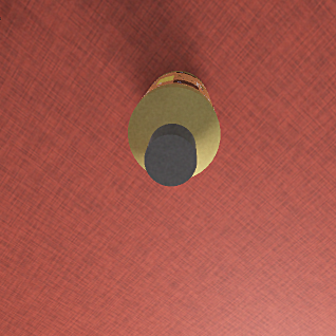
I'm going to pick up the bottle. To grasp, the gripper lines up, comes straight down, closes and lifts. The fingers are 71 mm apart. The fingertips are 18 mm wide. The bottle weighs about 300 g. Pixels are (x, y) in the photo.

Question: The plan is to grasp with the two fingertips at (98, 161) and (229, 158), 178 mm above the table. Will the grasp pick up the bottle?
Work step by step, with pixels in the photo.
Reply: Way in: clear.
The fingers overlap it by 5 mm from their tips.
Width at the pads: 27 mm
Once gripped, the pads press on it head-on.
Weight: about 300 g
Center of mass: (176, 120), 1 mm horizontally from the middle of where it's gripped
The pads can hold that.
Answer: Yes
